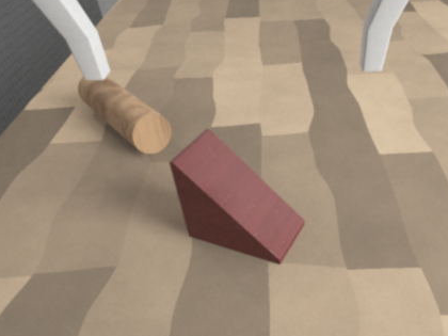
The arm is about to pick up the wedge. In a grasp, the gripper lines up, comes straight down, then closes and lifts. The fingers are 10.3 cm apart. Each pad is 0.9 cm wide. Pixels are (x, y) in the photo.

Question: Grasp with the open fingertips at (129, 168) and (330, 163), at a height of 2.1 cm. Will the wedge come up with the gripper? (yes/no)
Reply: no
